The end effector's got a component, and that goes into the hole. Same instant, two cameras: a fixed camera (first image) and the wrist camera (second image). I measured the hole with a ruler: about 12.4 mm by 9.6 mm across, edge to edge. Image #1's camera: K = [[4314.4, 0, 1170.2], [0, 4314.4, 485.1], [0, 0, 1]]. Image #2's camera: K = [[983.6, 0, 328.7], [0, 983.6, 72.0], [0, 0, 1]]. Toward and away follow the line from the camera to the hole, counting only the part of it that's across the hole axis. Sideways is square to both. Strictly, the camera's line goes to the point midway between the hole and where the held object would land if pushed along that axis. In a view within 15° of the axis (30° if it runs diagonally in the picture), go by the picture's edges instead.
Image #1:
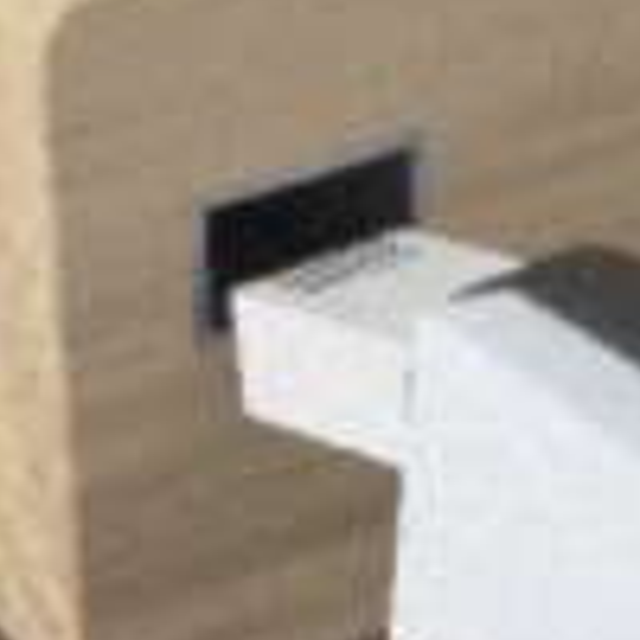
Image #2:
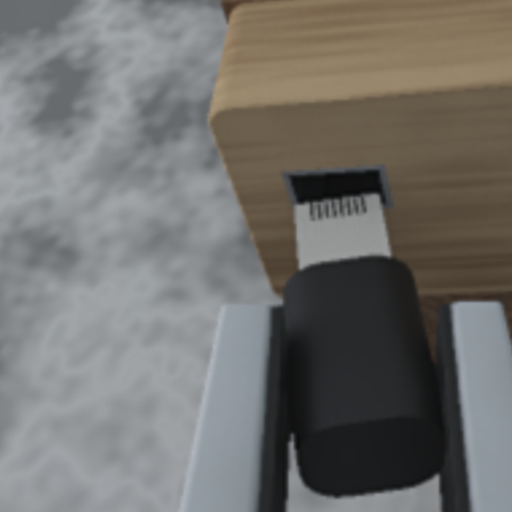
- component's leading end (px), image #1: (323, 318)
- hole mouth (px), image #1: (311, 238)
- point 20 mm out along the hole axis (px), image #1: (529, 414)
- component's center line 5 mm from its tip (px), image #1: (388, 338)
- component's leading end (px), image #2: (339, 217)
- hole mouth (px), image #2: (338, 189)
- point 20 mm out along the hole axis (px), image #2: (328, 316)
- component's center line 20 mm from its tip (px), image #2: (353, 322)
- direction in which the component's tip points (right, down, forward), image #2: [-0.08, -0.51, 0.86]
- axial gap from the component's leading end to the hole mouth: 2 mm
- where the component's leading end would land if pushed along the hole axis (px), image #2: (339, 207)
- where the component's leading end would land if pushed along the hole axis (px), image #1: (306, 304)
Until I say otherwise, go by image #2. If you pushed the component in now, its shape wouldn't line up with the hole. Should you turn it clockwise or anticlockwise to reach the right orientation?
Turn it anticlockwise.
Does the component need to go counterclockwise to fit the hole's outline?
Yes
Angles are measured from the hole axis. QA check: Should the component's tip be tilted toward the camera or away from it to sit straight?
The tip should be tilted 14° toward the camera.
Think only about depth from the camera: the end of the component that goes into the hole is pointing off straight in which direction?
Away from the camera
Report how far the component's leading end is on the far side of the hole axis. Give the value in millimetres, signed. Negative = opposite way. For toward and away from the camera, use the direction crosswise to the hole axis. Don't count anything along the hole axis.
4
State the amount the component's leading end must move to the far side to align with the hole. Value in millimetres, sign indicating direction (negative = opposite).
-4
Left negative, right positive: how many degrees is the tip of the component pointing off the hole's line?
-8°
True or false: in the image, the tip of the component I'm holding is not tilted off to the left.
False
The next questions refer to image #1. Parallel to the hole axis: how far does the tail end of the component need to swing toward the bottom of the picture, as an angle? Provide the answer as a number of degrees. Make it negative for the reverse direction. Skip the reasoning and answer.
15
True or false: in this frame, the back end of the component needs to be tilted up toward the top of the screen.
False
